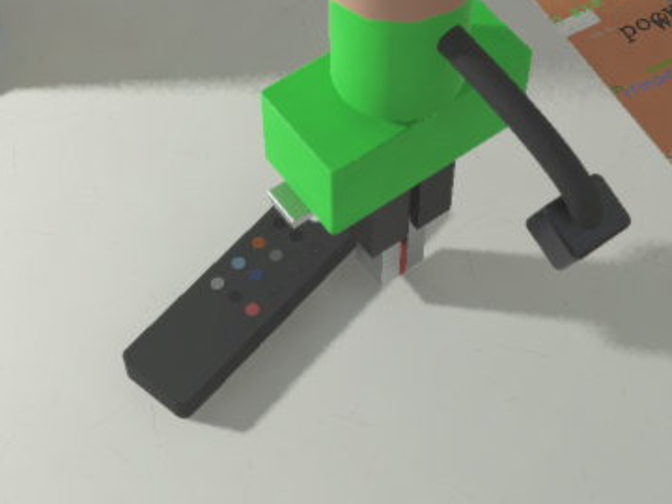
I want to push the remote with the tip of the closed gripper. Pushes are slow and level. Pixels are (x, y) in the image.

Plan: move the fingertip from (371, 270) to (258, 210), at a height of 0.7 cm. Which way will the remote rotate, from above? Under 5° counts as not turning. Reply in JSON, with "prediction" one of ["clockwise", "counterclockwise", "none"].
{"prediction": "counterclockwise"}
